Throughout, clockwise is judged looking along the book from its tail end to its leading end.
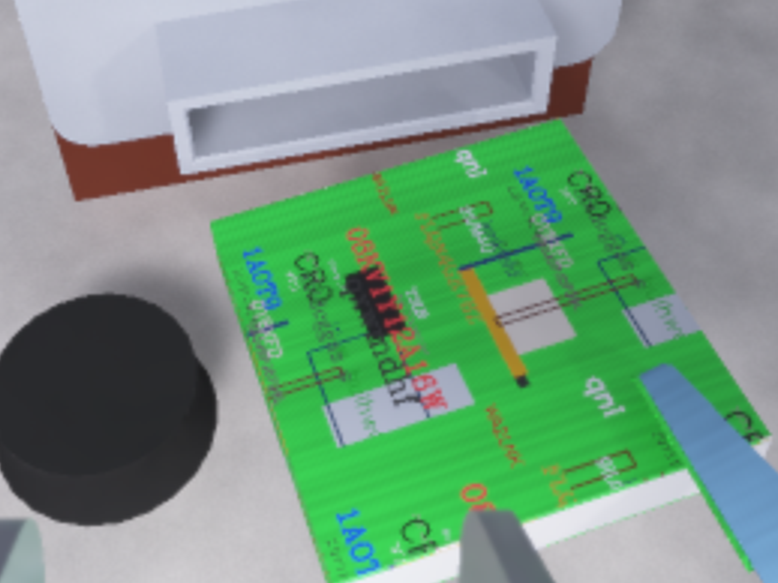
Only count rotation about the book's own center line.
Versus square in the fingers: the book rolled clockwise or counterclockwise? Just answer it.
Clockwise
